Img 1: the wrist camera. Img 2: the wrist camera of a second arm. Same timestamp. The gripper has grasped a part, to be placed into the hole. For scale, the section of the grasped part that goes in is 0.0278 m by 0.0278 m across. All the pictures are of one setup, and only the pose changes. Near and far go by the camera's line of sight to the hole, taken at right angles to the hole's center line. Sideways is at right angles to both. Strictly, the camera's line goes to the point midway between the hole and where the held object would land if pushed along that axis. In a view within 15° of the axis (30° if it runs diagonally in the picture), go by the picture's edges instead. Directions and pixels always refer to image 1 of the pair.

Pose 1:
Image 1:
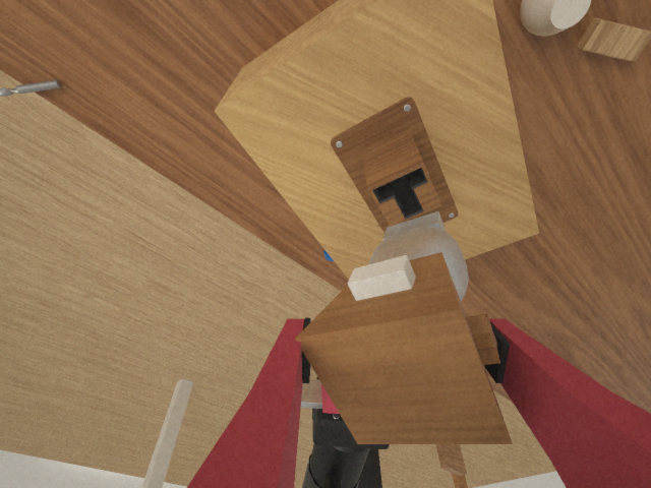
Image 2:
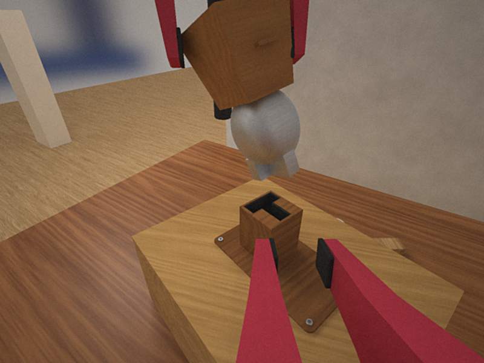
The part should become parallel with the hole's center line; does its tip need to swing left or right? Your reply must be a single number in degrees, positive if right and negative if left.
-11

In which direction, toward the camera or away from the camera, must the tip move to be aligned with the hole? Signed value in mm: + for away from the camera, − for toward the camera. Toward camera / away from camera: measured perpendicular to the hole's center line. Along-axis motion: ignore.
-5.6
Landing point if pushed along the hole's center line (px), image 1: (409, 204)
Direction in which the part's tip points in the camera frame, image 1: [0.30, -0.45, 0.84]

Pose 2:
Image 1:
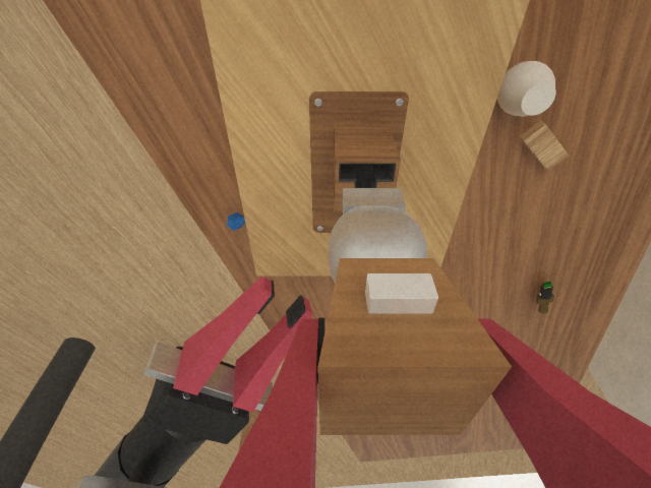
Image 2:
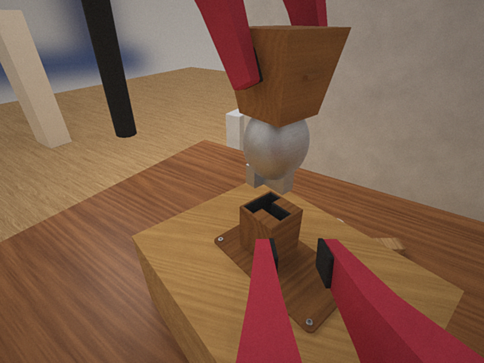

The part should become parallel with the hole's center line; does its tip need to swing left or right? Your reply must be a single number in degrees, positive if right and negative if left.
0

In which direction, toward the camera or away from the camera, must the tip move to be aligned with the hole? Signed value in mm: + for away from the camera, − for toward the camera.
0.0
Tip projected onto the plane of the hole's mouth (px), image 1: (365, 187)
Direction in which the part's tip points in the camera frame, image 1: [0.00, -0.67, 0.74]

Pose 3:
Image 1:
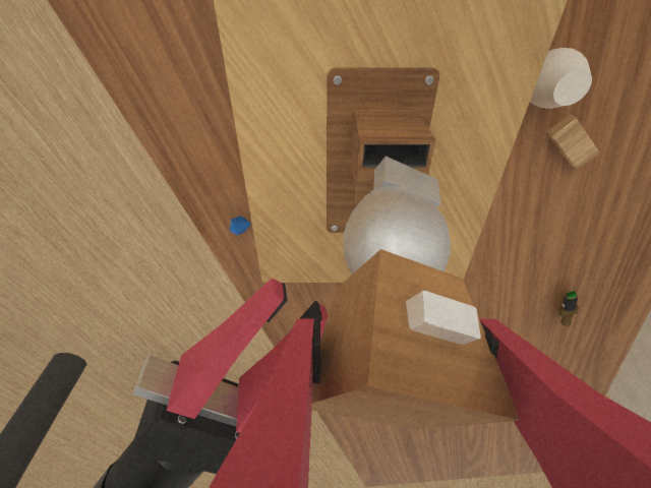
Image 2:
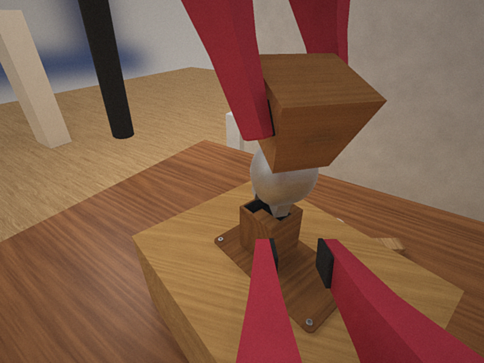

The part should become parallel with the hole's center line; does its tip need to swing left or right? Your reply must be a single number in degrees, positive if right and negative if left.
-12

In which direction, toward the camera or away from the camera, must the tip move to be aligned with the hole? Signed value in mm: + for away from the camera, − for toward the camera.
-2.3
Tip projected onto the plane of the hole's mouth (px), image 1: (392, 178)
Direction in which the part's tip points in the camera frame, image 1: [0.11, -0.82, 0.57]
